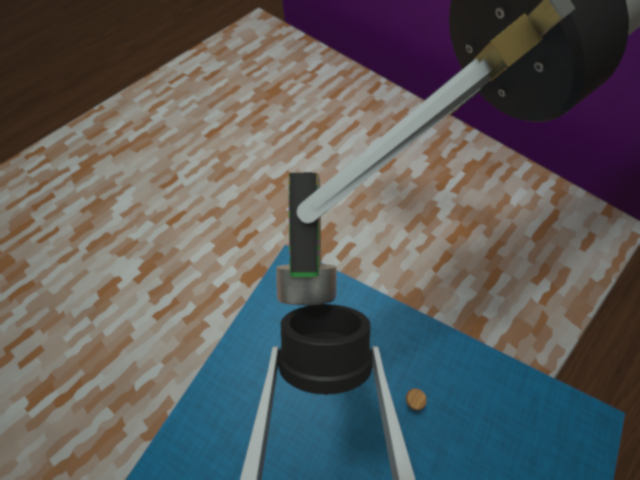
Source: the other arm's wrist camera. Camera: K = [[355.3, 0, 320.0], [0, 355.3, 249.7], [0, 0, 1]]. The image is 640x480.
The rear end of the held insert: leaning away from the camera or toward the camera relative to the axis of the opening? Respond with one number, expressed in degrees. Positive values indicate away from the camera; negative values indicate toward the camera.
+11
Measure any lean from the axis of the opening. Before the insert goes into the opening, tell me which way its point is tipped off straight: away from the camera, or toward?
Toward
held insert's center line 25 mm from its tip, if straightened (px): (306, 253)
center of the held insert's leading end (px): (306, 299)
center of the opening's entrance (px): (325, 321)
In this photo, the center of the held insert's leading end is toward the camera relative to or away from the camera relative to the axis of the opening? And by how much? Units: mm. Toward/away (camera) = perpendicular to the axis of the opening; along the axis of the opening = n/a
away, 20.3 mm
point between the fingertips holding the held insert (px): (302, 218)
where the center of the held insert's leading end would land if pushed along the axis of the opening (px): (306, 304)
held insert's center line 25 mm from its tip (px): (306, 251)
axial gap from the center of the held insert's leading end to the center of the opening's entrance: 3.0 mm
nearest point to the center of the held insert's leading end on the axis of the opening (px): (325, 315)
